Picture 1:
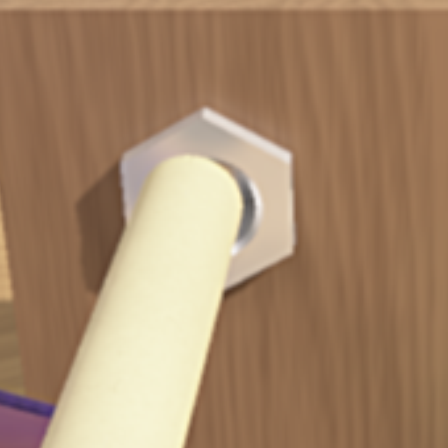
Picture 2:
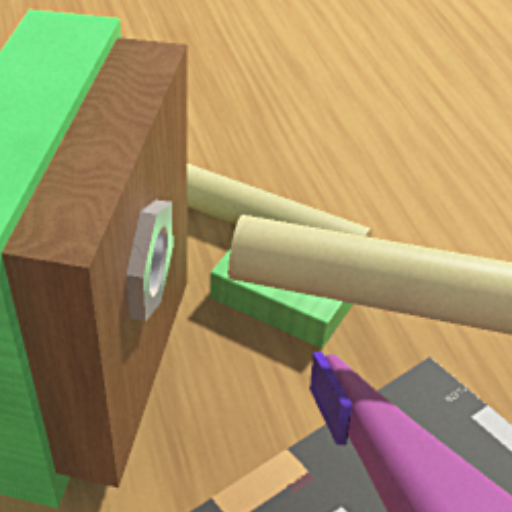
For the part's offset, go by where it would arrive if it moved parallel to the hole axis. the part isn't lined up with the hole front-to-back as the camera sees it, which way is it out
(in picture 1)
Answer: forward, toward the camera

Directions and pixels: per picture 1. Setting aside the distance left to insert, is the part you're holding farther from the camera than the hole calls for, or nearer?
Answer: Nearer

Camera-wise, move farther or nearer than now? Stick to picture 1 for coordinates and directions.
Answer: Farther

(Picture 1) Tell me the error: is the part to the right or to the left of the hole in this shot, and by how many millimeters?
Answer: To the left, 2.4 millimeters

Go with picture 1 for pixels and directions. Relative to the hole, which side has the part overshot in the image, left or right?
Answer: Left

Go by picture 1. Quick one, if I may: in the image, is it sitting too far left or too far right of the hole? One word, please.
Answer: left

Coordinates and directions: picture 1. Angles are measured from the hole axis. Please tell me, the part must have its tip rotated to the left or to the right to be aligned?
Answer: To the left.

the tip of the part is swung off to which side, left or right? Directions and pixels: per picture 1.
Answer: right

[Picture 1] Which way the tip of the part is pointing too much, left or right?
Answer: It points too much to the right.
